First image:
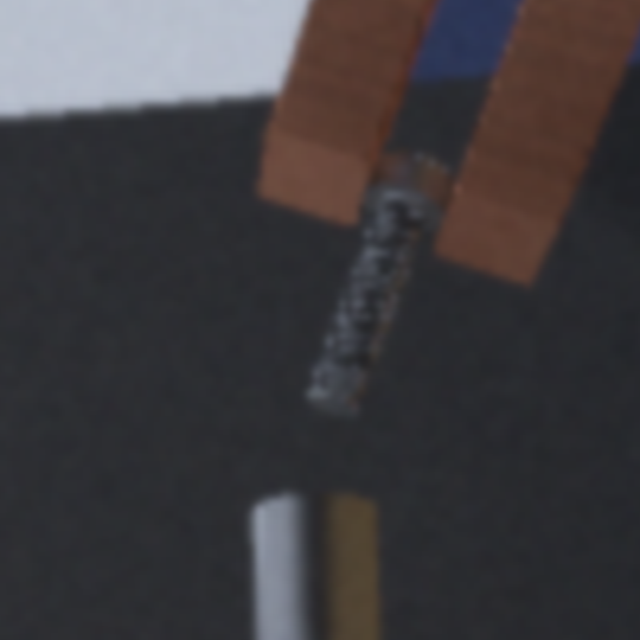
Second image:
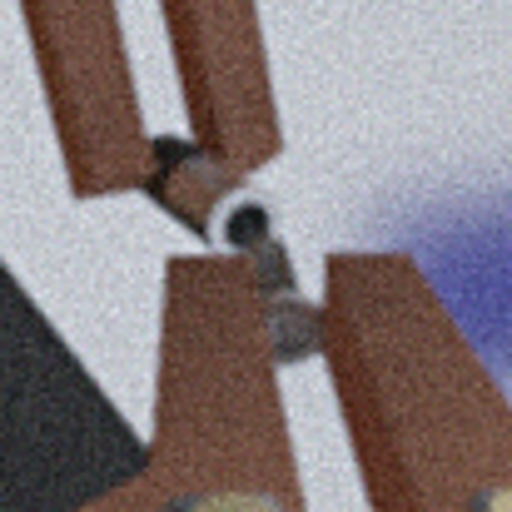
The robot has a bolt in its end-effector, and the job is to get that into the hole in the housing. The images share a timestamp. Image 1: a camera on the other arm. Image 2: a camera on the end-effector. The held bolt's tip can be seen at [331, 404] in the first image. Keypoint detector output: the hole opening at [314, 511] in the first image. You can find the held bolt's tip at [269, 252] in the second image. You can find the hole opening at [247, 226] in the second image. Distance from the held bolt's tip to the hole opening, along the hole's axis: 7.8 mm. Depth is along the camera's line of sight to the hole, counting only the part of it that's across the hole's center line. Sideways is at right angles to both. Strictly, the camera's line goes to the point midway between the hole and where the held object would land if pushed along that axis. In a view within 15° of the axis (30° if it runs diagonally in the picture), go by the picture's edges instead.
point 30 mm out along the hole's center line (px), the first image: [306, 115]
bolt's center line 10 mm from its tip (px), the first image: [376, 280]
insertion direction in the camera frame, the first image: [0.00, 0.98, -0.20]
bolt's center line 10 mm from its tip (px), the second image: [279, 293]
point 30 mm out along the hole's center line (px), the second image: [399, 336]
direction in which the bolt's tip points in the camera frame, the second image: [-0.01, -0.36, 0.93]
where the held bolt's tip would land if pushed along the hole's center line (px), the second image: [235, 228]
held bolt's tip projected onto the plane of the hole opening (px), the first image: [334, 511]

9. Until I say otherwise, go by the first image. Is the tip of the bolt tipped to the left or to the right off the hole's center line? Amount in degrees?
20 degrees left

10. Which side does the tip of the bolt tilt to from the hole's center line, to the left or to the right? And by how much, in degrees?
20 degrees left

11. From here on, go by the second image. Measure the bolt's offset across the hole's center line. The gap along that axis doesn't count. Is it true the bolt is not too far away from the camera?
Yes

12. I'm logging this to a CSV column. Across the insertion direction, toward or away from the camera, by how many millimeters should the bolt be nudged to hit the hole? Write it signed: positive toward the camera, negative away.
-1.0
